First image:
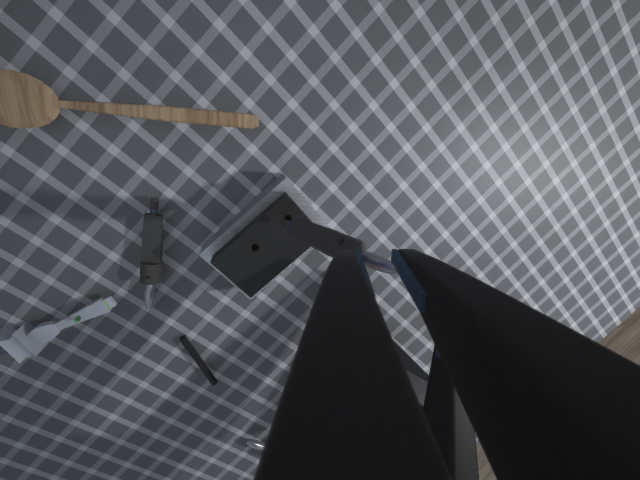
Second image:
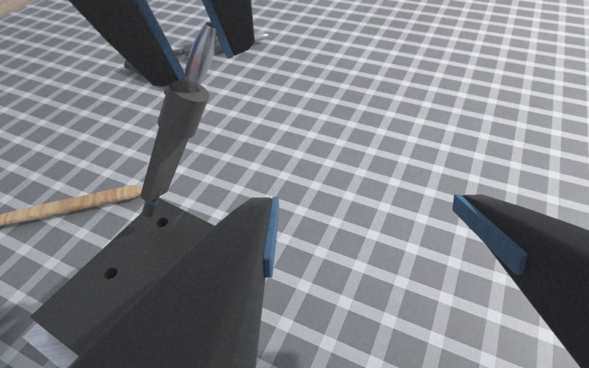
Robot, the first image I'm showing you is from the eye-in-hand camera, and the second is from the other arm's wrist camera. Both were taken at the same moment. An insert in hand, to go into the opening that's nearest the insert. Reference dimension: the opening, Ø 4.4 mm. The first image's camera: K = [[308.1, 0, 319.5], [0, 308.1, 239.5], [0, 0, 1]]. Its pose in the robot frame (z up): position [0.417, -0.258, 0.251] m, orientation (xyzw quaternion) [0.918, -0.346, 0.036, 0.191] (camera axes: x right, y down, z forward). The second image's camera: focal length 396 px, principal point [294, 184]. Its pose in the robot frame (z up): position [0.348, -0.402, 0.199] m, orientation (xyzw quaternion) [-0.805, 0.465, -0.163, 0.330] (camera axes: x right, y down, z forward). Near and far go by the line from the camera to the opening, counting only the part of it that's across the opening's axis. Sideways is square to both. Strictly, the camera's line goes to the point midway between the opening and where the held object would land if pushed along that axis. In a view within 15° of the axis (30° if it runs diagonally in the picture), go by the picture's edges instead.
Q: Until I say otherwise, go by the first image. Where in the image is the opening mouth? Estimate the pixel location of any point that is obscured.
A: [288, 218]
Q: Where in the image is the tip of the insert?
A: [283, 222]
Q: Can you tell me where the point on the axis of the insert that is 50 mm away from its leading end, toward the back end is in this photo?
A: [348, 249]
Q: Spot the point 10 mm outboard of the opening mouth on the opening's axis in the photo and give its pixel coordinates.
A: [290, 223]
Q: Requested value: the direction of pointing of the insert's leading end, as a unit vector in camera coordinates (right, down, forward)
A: [-0.65, -0.28, 0.70]
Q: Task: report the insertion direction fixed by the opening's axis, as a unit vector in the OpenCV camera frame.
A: [-0.20, -0.33, 0.92]
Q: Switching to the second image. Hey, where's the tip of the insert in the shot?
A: [147, 213]
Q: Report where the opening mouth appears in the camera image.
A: [162, 222]
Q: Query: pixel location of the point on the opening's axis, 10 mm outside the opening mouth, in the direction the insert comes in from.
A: [154, 205]
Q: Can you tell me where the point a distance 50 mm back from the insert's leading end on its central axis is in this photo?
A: [184, 103]
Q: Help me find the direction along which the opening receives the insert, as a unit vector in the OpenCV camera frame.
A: [0.04, 0.68, 0.73]
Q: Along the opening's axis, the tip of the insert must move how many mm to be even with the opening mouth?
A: 7 mm
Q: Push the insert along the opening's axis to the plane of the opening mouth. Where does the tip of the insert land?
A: [153, 224]
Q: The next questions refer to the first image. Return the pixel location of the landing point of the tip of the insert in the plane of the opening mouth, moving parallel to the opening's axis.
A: [282, 218]
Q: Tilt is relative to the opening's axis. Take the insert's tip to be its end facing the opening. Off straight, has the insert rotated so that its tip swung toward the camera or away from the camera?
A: Toward the camera
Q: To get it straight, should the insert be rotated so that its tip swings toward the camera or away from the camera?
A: Away from the camera
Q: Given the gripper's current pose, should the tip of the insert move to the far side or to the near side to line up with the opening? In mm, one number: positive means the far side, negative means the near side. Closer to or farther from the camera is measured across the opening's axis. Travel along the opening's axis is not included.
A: 1
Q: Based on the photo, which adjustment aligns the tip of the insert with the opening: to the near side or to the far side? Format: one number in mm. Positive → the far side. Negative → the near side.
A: 1
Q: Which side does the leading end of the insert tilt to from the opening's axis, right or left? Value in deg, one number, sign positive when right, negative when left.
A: -27
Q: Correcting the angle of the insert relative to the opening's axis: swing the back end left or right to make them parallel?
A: left
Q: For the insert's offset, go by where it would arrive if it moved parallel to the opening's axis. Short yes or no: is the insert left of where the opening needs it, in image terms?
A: Yes
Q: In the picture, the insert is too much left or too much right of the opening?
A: Too much left
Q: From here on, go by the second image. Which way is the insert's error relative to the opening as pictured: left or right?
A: Left
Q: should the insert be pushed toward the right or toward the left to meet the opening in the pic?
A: toward the right
